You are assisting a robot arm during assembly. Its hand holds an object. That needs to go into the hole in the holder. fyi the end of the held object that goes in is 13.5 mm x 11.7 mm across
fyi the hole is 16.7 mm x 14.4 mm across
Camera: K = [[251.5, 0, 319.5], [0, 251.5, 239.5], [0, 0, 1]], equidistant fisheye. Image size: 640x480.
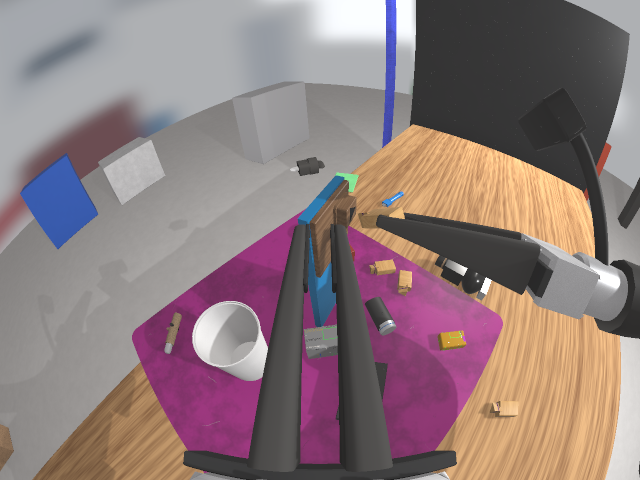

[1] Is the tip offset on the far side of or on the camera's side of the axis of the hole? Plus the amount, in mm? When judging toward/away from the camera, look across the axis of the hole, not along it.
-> Unclear from this view: probably between 9.0 mm to the camera's side and 5.0 mm to the far side. A closer look or another angle would help.

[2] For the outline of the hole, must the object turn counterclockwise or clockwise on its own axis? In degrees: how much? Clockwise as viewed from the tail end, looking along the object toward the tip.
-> Can't tell exactly from this view: probably between 1 degree clockwise and 29 degrees counterclockwise. I'd look again from closer, or from another side.

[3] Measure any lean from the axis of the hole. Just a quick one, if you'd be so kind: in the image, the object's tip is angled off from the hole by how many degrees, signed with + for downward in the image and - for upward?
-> +14°

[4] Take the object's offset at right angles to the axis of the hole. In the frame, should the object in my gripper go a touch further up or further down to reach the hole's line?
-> up

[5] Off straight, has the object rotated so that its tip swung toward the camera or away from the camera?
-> Away from the camera

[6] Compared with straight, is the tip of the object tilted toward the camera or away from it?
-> The tip is tilted 31° away from the camera.
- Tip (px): (362, 219)
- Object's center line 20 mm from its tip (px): (380, 218)
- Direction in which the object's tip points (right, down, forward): [-0.61, -0.02, 0.79]
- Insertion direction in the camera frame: [-0.89, -0.28, 0.36]

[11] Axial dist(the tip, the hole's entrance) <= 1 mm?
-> No
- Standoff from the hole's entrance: 11.0 mm
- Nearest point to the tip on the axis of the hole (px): (363, 216)
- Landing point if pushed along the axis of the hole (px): (350, 215)
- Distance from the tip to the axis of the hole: 3.2 mm
